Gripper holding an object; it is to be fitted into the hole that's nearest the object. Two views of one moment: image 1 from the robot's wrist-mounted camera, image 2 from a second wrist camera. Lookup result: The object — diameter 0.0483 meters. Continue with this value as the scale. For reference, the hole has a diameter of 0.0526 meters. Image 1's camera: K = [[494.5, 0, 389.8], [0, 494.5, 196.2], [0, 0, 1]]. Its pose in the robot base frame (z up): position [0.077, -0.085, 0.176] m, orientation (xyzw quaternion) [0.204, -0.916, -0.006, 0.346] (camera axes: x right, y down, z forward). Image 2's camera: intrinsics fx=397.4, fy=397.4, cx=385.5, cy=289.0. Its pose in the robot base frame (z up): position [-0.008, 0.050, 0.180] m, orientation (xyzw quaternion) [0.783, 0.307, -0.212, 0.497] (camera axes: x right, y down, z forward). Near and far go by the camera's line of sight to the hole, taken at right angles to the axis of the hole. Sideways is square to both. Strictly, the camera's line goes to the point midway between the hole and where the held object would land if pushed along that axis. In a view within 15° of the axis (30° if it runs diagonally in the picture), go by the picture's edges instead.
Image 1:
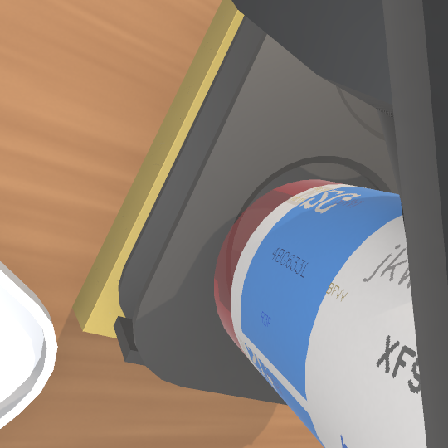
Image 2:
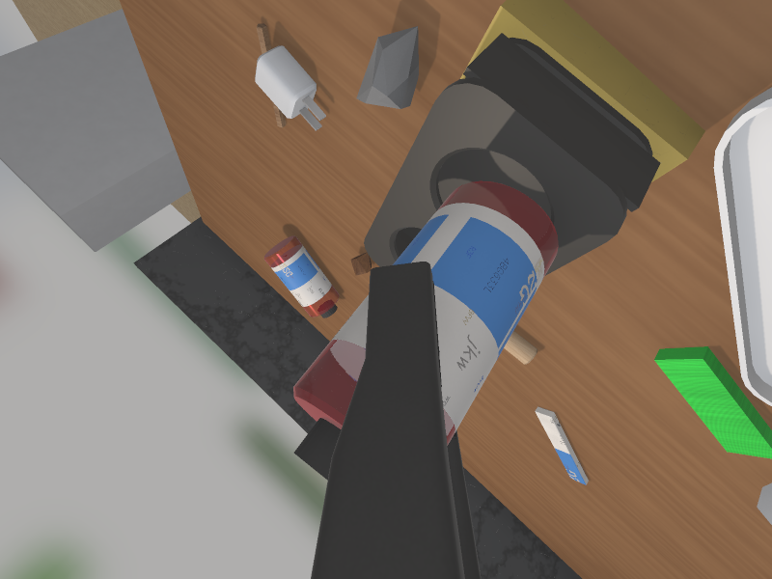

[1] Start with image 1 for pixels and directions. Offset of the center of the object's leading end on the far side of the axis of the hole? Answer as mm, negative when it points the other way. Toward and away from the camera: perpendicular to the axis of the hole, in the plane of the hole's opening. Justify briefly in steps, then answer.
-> Image 1: leading end at [307, 271], hole at [325, 254]
Image 2: leading end at [499, 228], hole at [487, 207]
Let g be the gap along the axis, d the offset away from image 1's camera, and s the offset downward in image 1
s ≈ 6.2 mm
In image 1 it looks -2.4 mm out along the axis: 0.5 g + 0.86 d - 0.04 s = -2.4
In image 2 it looks 4.0 mm out along the axis: 0.74 g - 0.13 d - 0.66 s = 4.0
Solving: g = 9.5 mm, d = -8.0 mm
So: -8.0
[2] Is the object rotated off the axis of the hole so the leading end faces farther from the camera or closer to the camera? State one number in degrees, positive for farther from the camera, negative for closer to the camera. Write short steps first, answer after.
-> Leading end at [307, 271]
30 mm back along its center line: [368, 305]
If it were straight, that would be at [368, 305]
The difference has a component of 0.0 px closer to the camera
At about 3.81 px/mm, that's 0.0 / 3.81 = 0.0 mm
Its rear end leans asin(0.0 / 30) = 0° that way
So: 0
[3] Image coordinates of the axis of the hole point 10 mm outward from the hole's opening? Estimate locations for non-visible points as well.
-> [342, 262]
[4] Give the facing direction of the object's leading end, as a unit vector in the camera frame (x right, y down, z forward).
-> [-0.56, -0.12, 0.82]
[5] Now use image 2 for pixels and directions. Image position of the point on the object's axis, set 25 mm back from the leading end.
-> [469, 271]
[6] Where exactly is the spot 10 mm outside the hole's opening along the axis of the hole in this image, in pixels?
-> [476, 222]
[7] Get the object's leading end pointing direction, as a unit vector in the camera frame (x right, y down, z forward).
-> [0.57, -0.71, 0.42]
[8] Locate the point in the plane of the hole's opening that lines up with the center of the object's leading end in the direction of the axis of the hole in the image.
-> [509, 213]
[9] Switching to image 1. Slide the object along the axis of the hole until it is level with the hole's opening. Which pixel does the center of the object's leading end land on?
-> [292, 263]
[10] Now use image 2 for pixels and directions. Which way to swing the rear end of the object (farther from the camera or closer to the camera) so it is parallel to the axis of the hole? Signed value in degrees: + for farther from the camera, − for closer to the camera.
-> 0
